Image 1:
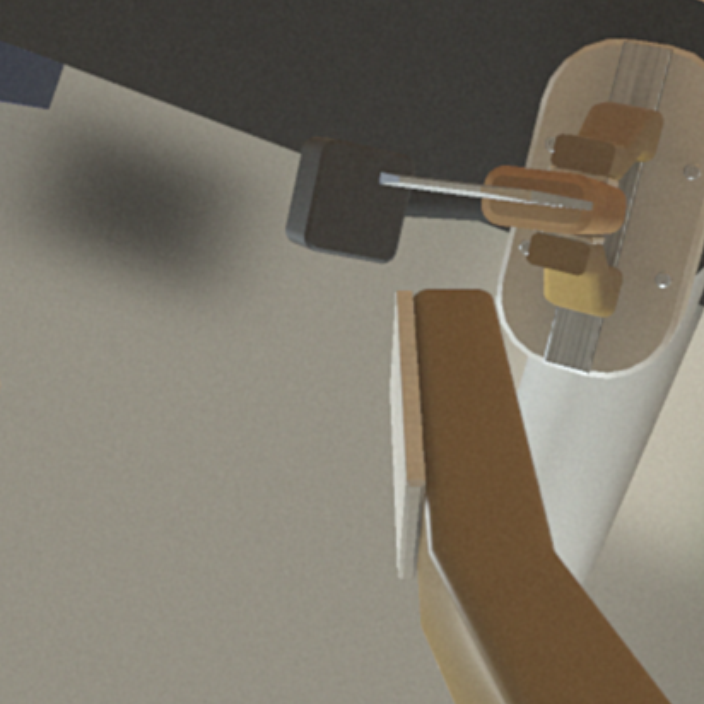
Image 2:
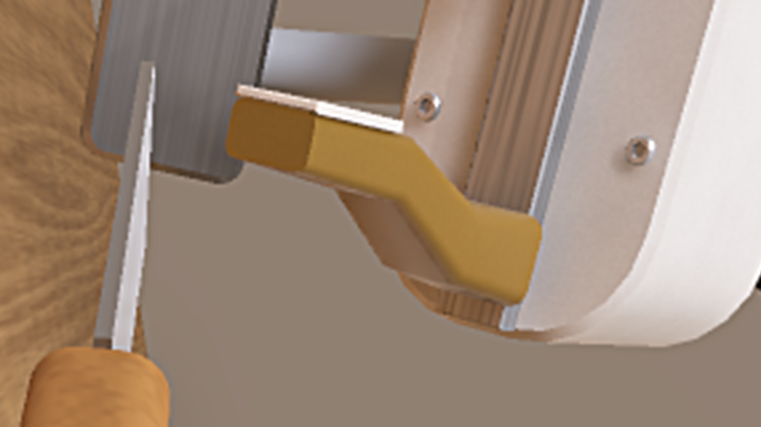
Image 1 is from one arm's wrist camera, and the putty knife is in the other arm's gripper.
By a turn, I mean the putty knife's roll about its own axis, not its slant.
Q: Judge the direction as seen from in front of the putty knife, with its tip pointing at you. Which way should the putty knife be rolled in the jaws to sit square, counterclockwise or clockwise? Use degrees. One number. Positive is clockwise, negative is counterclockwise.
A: 5.5
